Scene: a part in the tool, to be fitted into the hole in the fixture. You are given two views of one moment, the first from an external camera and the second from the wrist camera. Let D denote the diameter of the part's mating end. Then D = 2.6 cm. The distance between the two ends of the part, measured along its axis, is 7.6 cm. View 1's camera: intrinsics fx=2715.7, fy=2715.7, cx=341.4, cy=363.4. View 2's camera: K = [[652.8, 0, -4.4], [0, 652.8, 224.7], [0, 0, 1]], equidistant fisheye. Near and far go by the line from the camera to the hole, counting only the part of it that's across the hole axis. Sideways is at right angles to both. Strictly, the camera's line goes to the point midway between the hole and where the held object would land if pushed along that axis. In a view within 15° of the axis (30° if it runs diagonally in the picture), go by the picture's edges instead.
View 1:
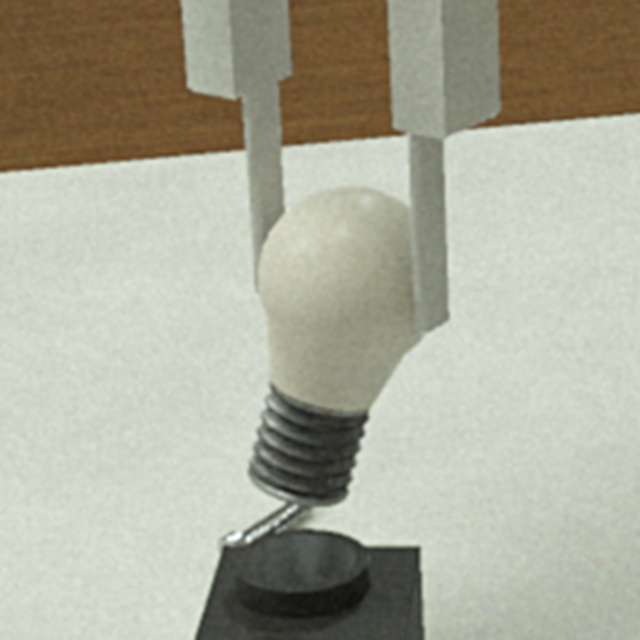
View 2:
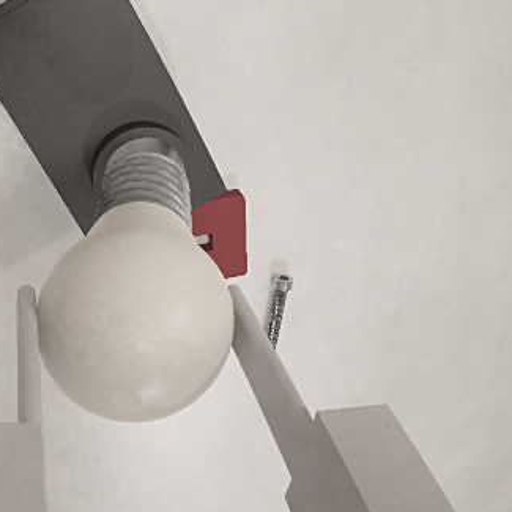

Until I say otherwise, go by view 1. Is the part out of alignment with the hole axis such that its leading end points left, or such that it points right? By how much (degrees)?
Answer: Left, 17°

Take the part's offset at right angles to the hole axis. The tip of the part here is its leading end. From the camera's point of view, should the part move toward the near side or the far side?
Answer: Toward the far side.

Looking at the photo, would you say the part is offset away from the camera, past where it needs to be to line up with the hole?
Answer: No

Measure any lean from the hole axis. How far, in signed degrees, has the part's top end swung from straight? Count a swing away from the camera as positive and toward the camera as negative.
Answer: +2°

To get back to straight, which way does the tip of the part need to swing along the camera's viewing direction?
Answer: Away from the camera
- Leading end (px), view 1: [296, 485]
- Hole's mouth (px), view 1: [301, 559]
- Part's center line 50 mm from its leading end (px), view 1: [347, 294]
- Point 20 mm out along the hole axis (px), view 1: [296, 486]
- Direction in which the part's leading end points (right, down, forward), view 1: [-0.24, 0.91, 0.34]
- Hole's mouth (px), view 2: [144, 178]
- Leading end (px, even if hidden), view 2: [145, 188]
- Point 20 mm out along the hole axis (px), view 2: [157, 202]
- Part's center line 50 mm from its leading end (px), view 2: [135, 310]
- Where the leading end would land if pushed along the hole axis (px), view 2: [131, 160]
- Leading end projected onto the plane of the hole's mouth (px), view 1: [302, 573]

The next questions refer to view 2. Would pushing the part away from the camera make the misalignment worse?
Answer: No

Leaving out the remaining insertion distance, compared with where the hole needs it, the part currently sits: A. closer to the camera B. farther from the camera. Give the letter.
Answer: A
